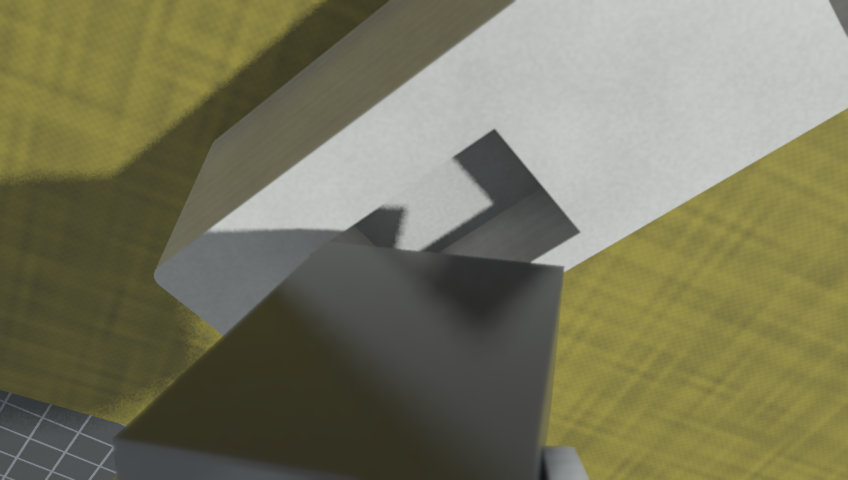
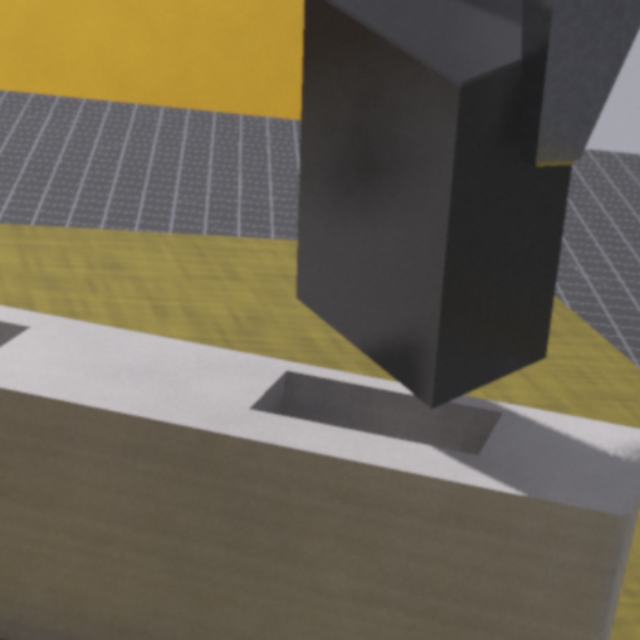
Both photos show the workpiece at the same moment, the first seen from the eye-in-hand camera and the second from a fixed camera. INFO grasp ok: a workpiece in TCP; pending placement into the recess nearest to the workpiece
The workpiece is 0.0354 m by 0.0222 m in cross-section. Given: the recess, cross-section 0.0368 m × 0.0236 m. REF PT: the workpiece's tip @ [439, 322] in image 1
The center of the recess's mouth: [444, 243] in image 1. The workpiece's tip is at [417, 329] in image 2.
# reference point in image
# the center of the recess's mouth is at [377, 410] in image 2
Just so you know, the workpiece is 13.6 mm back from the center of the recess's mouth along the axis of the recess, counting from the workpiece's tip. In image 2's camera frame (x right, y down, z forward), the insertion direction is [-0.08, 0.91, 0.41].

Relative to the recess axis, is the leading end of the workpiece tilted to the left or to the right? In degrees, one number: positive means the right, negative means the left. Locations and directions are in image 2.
+4.2
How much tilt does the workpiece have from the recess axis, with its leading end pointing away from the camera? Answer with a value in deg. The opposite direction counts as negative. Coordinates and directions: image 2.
+20.8
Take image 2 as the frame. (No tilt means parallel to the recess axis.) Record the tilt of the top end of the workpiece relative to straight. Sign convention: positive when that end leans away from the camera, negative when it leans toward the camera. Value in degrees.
-20.8°
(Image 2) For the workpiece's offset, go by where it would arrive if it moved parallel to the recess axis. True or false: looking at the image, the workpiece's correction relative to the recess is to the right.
False
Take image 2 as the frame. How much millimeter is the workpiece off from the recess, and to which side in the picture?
4.1 mm to the right
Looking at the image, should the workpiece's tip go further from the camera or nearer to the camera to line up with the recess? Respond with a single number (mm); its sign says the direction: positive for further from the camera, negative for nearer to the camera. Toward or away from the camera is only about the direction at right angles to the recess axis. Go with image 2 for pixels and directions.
-2.5
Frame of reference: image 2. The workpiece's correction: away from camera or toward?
Toward the camera.
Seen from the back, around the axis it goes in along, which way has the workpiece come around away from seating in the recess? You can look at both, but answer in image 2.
Clockwise
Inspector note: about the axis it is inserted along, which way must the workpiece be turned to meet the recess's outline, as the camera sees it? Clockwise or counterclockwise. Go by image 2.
counterclockwise
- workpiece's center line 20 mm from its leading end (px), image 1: [408, 385]
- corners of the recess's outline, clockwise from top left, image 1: [309, 254], [494, 128], [581, 232], [402, 338]
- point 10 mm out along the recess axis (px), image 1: [445, 282]
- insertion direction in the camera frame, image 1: [0.00, -0.58, 0.81]
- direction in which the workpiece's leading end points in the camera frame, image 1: [0.21, -0.30, 0.93]
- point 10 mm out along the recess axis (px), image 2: [387, 351]
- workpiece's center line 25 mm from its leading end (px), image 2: [428, 195]
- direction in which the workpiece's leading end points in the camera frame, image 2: [0.08, 0.72, 0.69]
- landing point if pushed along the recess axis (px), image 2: [404, 409]
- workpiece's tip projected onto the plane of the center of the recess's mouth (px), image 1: [437, 266]
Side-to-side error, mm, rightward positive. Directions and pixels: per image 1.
-1.1 mm
